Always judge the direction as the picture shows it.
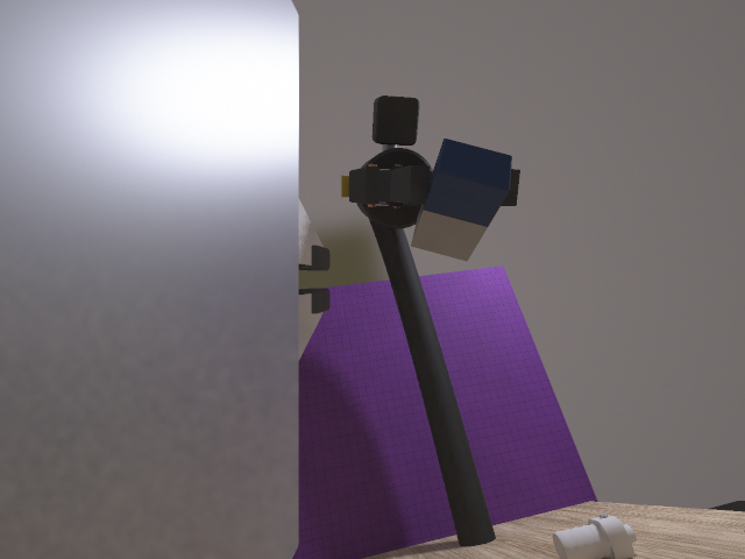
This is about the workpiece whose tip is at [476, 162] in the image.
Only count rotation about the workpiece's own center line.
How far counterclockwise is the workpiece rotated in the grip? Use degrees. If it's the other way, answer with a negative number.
-18
